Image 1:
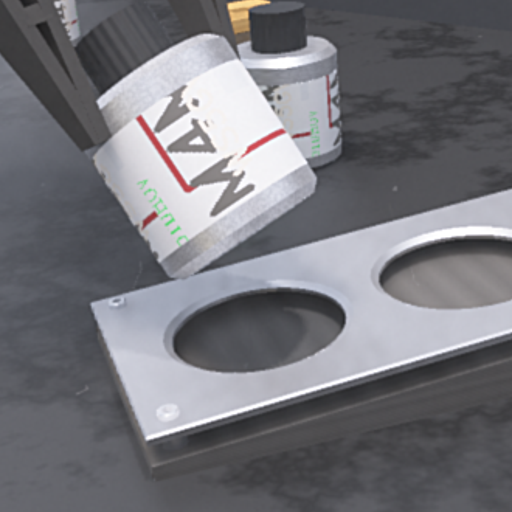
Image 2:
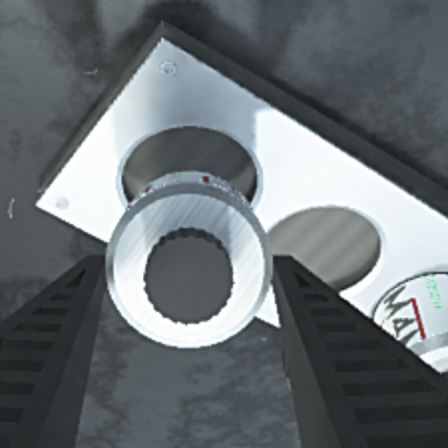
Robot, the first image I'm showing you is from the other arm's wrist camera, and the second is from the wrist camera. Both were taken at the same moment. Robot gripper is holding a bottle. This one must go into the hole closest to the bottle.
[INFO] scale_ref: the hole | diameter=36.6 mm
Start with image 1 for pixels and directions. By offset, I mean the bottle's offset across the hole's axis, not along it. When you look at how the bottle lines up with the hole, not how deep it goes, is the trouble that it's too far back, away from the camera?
No
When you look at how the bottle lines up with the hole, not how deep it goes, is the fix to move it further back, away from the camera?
Yes
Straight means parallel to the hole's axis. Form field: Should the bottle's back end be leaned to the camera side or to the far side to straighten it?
The back end should be leaned 23° to the camera side.
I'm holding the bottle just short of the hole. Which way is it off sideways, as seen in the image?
Right.
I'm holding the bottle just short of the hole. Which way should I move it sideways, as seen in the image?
Left.
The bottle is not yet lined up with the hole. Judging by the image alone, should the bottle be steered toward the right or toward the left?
Toward the left
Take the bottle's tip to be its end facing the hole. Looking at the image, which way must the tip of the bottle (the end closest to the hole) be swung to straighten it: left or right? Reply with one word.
left
